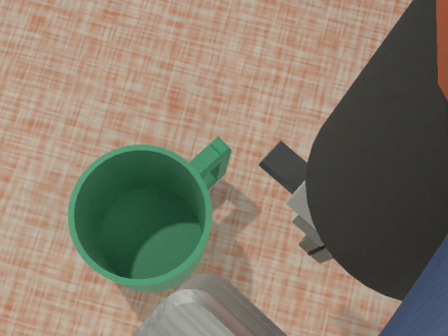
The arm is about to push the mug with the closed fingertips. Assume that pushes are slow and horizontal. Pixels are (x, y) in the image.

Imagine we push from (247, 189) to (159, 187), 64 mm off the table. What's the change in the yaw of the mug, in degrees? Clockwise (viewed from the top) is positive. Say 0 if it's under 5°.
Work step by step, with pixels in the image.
In the image, it goes mostly left.
The center of mass is at (153, 222). Projected to the push's height, it's at (150, 214).
The push's line passes above the center of mass.
Pushing left, above the center of mass, turns it counterclockwise.
Answer: -26
